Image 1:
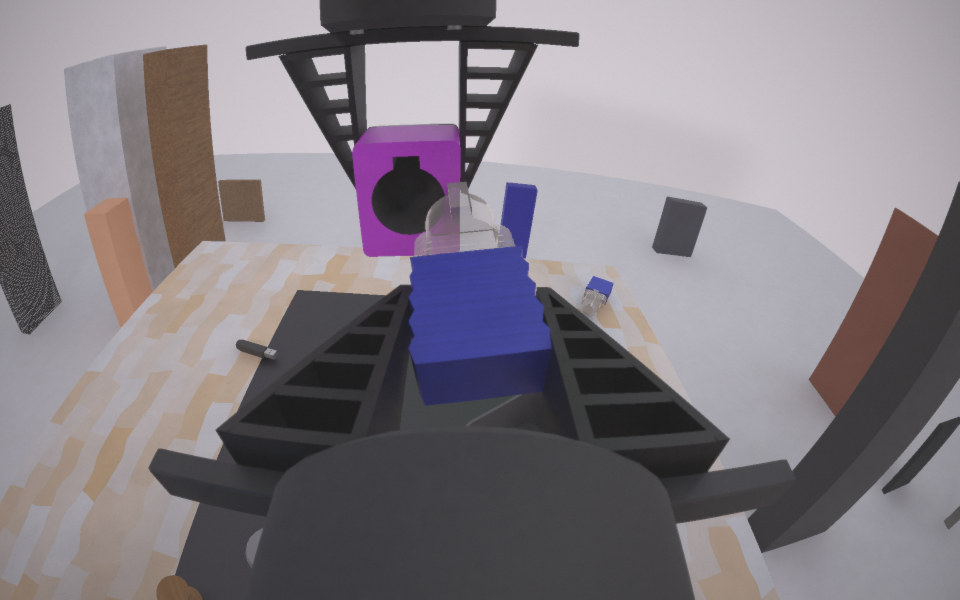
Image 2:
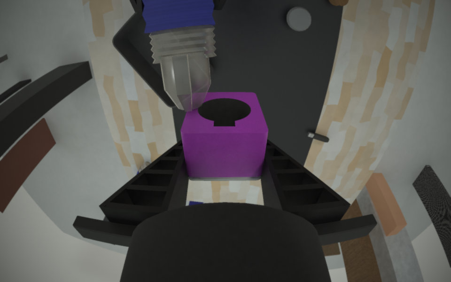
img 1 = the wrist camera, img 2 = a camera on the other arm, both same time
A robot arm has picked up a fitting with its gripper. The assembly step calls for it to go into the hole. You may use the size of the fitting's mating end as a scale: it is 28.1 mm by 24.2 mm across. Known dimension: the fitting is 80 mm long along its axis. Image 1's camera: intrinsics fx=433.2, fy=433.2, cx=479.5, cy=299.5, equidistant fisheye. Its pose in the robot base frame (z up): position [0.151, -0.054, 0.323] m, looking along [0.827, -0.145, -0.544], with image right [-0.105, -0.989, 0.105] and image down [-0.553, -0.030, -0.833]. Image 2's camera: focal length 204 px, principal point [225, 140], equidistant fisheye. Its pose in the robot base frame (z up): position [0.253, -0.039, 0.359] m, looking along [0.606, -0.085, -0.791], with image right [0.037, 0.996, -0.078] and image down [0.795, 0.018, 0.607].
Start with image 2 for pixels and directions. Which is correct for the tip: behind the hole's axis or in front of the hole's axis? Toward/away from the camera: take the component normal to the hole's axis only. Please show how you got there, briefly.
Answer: Image 2: tip at [189, 105], hole at [224, 108]
Image 1: tip at [457, 208], hole at [408, 201]
Let g be the gap along the axis, d the offset away from image 2's camera, and s the offset to the right in image 2
s ≈ -18.0 mm
In image 2 it looks 2.0 mm out along the axis: 0.9 g + 0.44 d + 0.04 s = 2.0
In image 1 it looks -1.1 mm out along the axis: 0.39 g + 0.87 d + 0.3 s = -1.1
Solving: g = 0.8 mm, d = 4.6 mm
Answer: Behind

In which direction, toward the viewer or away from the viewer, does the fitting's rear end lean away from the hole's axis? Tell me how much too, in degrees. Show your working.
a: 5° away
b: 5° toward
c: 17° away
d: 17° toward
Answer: If it were straight, the fitting would be seen about 65° from end-on
It's seen about 70° from end-on
Its rear end leans 70 - 65 = 5° away from the viewer, so its tip points toward the viewer
Answer: a

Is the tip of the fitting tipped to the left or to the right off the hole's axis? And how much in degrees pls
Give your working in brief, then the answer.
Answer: Tip at [189, 105]
50 mm back along its center line: [179, 10]
If it were straight, that would be at [183, 8]
The difference has a component of 4.6 px to the left
At about 2.14 px/mm, that's 4.6 / 2.14 = 2.1 mm
Its rear end leans asin(2.1 / 50) = 2° that way, so its tip points to the right
Answer: 2° right

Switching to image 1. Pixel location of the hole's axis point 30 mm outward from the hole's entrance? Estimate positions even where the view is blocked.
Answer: [400, 238]

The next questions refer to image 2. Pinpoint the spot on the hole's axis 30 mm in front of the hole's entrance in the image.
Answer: [224, 51]

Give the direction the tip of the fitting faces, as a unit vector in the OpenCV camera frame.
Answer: [0.05, 0.86, 0.51]

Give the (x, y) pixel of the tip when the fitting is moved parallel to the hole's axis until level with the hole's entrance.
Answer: [190, 106]

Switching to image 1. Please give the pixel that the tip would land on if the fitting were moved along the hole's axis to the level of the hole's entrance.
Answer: [457, 207]
